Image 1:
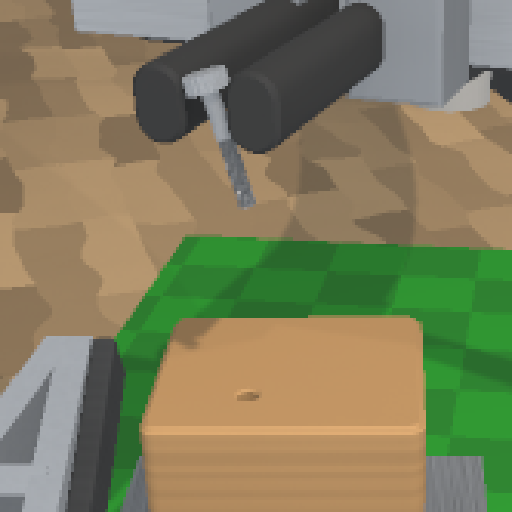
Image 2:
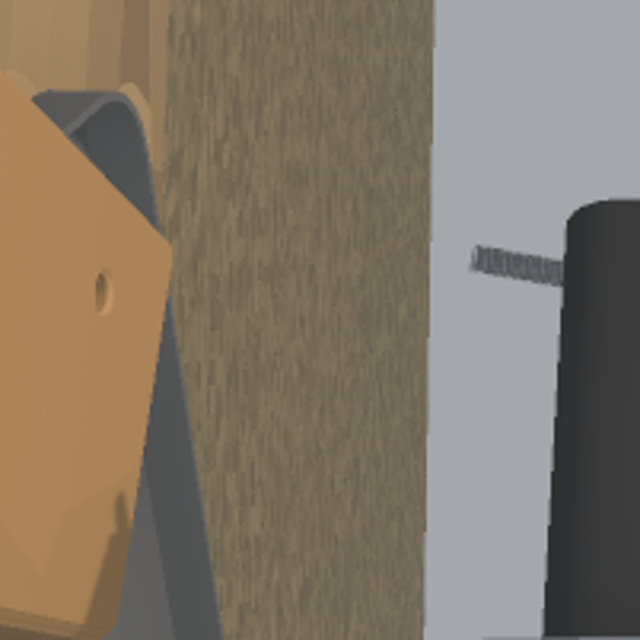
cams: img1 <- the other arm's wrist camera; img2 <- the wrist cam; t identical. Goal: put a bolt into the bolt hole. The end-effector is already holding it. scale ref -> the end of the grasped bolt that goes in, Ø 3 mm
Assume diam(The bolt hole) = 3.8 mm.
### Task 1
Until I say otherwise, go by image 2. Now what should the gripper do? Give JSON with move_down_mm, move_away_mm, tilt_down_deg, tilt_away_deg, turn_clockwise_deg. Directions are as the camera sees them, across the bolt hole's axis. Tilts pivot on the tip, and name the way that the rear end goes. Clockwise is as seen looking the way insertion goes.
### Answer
{"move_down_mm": 3.3, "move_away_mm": 1.5, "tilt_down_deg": -10, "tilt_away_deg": -13, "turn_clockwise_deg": 0}
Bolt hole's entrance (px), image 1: (247, 394)
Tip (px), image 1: (248, 205)
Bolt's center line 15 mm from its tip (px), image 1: (218, 116)
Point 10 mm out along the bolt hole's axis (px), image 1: (244, 344)
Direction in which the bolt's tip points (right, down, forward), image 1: [0.27, 0.89, 0.36]
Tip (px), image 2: (472, 257)
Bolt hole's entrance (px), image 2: (104, 292)
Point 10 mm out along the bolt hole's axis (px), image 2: (206, 292)
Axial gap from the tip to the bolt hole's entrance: 36.8 mm
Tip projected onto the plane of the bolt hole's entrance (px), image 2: (99, 259)
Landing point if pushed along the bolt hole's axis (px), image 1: (260, 402)
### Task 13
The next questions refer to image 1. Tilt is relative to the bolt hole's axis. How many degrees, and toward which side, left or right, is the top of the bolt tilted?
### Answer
15 degrees, left
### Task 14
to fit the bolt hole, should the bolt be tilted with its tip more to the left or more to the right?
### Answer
left
